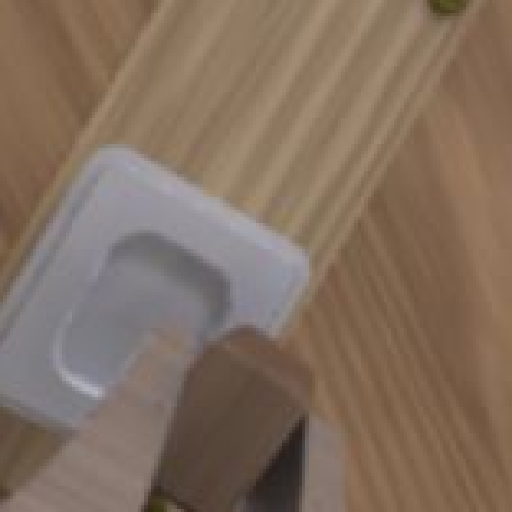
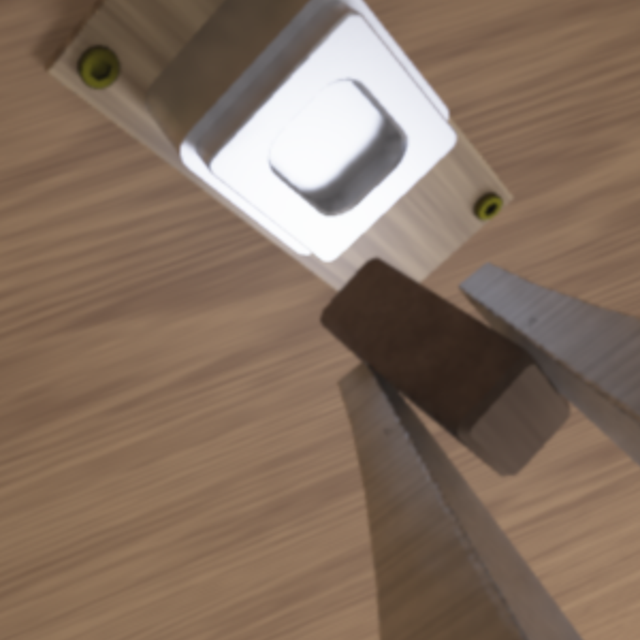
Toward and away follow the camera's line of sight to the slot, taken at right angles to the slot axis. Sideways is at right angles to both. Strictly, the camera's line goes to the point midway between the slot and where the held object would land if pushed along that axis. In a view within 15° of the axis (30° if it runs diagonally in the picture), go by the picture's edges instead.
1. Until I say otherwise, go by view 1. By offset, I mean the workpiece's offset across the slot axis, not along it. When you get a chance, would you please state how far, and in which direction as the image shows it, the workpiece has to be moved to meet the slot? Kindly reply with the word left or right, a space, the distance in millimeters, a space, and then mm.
left 10.2 mm
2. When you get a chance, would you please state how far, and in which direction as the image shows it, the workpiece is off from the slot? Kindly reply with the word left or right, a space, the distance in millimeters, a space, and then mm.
right 10.2 mm
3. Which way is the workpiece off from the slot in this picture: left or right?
right
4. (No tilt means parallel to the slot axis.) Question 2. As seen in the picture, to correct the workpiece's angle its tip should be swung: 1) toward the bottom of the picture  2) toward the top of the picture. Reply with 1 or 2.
2
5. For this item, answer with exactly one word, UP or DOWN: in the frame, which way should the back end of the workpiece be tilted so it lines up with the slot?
DOWN
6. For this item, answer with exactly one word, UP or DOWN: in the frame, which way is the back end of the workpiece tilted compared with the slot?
UP
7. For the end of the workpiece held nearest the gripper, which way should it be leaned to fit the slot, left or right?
right
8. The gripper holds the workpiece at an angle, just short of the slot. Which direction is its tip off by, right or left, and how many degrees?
Right, 11 degrees
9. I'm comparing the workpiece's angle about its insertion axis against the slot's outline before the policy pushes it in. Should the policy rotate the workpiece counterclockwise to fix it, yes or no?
Yes.
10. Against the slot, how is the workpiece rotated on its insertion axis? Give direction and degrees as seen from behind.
Clockwise 5°
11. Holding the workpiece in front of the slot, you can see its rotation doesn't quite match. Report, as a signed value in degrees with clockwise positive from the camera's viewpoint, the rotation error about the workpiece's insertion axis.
+5 degrees
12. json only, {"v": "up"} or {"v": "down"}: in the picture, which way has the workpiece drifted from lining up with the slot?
{"v": "down"}
